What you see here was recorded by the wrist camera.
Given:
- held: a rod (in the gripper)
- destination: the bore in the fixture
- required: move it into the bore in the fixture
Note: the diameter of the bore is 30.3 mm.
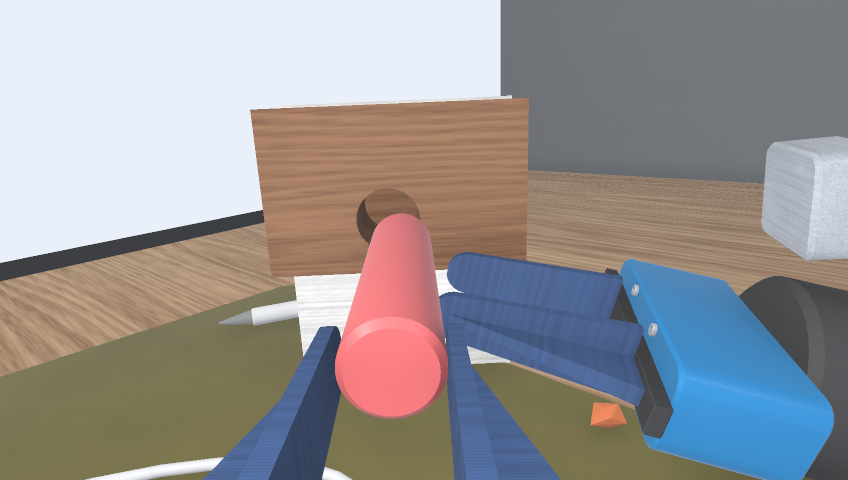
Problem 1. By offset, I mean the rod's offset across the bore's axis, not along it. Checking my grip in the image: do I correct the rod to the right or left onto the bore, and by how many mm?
Left, 6 mm
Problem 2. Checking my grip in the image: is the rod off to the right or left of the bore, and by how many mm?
Right, 6 mm
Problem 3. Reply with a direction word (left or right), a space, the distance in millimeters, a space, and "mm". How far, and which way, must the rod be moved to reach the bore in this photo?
left 6 mm
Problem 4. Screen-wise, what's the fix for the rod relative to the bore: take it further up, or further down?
Take it further up on the screen.
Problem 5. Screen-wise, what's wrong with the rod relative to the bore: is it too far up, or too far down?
It's too far down on the screen.
